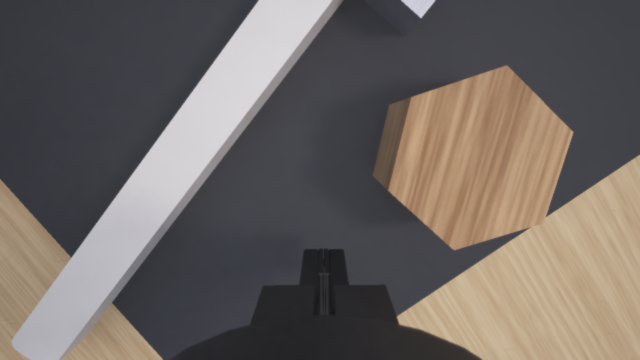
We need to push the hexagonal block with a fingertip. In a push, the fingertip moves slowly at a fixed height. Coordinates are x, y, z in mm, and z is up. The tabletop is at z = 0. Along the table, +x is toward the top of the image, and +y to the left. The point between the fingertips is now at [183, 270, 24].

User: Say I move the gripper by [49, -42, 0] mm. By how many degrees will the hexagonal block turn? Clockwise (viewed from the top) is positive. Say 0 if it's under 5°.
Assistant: 20
